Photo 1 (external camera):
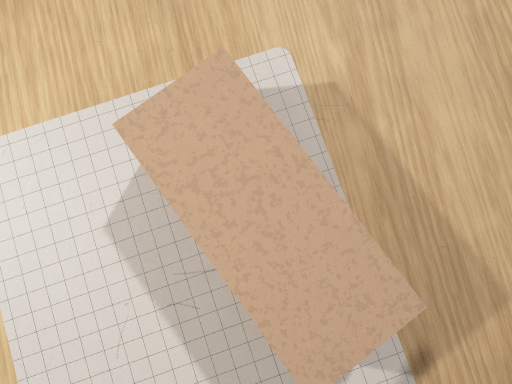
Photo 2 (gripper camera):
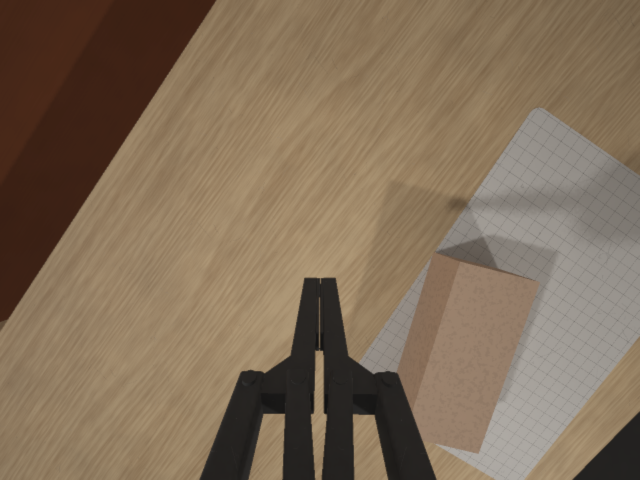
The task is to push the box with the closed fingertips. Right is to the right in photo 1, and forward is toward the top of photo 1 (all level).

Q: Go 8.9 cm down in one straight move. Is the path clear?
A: Yes
